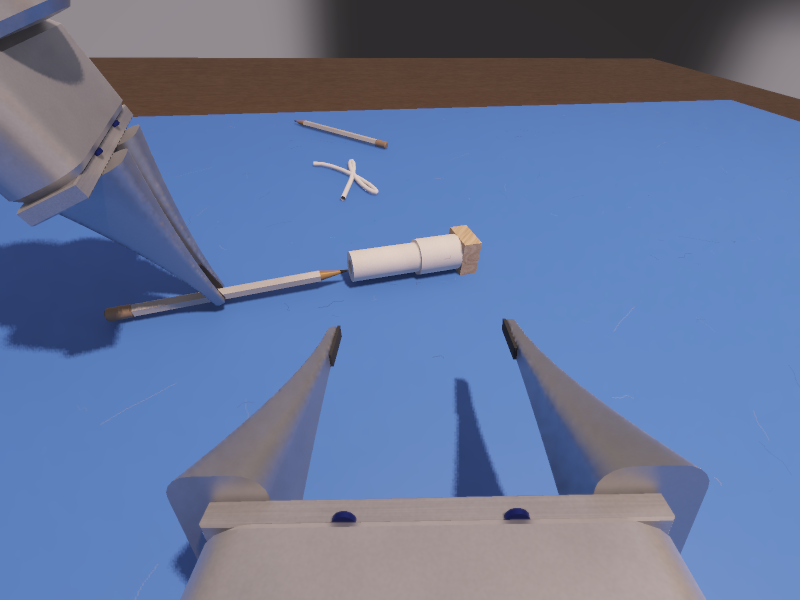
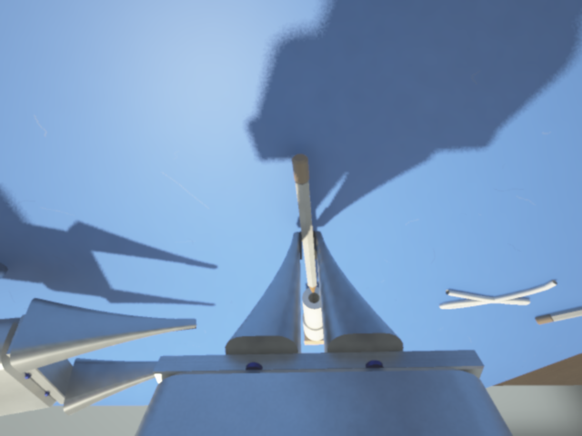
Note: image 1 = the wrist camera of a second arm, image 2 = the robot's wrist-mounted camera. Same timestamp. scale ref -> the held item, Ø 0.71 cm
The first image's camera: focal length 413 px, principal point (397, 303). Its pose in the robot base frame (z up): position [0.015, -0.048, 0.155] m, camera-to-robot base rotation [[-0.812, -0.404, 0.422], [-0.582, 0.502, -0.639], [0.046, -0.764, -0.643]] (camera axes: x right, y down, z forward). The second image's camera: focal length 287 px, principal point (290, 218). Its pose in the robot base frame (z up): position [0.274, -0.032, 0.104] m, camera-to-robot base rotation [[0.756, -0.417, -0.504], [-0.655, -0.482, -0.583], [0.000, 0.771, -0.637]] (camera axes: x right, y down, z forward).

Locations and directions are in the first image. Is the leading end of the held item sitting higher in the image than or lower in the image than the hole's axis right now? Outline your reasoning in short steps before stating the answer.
Leading end at (346, 270), hole at (350, 266)
Gap along the axis ≈ 2.2 mm
Pushed straight in, it lands at (350, 270)
Its miss has a component of 3.5 px down in the image
Scale that way ≈ 1.67 px/mm
Offset = 3.5 / 1.67 = 2.1 mm
Final answer: Lower

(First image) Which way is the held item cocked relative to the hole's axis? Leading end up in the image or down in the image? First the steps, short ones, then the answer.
Leading end at (346, 270)
50 mm back along its center line: (261, 286)
If it were straight, that would be at (260, 283)
The difference has a component of 3.0 px down in the image
At about 1.77 px/mm, that's 3.0 / 1.77 = 1.7 mm
Its back end leans asin(1.7 / 50) = 2° that way, so its leading end points up in the image
Final answer: Up

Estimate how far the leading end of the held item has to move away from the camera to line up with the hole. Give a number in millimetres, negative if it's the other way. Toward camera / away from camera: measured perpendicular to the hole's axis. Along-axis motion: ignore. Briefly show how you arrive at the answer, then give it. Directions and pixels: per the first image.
The first image: leading end at (346, 270), hole at (350, 266)
The second image: leading end at (313, 293), hole at (314, 297)
Let g be the gap along the axis, d the offset away from the first image's camera, and s the offset downward in the first image
s ≈ 2.1 mm
In the first image it looks 2.4 mm out along the axis: 0.98 g + 0.17 d = 2.4
In the second image it looks -0.4 mm across the axis (right is positive): 0.81 d - 0.59 s = -0.4
Solving: g = 2.3 mm, d = 1.0 mm
Final answer: -1.0
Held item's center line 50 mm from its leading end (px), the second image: (309, 257)
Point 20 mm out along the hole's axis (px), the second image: (313, 285)
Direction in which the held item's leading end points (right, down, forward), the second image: [0.10, 0.66, 0.75]
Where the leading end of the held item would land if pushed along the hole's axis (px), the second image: (313, 294)

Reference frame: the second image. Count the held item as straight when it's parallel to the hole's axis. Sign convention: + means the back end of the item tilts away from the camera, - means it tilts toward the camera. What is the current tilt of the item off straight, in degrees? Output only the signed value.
+2
